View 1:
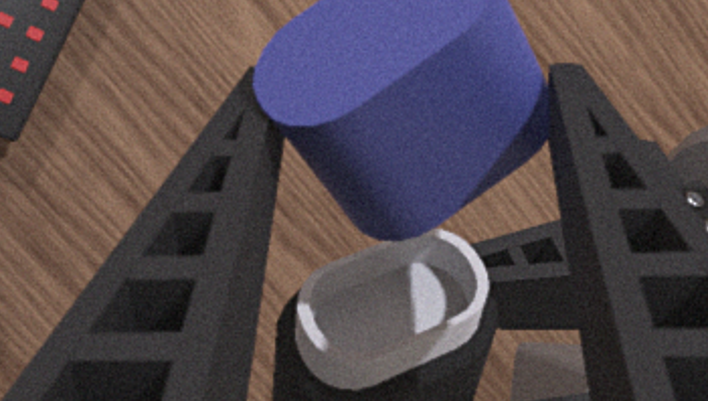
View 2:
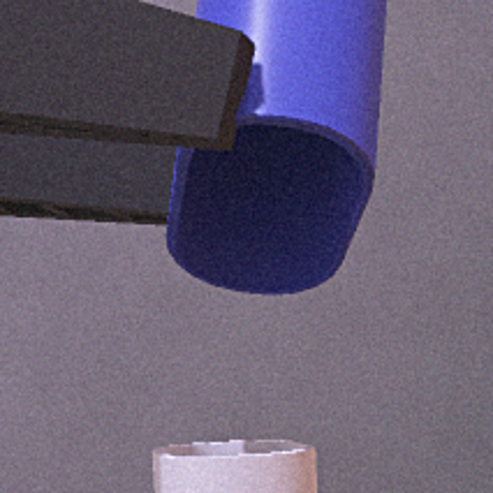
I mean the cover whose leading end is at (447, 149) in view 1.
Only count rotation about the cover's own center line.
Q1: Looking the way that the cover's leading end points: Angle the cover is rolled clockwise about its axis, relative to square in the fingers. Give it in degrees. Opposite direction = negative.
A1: -28
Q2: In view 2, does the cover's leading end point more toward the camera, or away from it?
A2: Toward
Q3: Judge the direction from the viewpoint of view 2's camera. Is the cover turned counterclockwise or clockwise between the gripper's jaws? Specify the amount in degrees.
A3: Clockwise, 28°
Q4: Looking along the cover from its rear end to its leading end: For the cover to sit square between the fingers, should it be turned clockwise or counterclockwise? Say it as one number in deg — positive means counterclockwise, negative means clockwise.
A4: -28
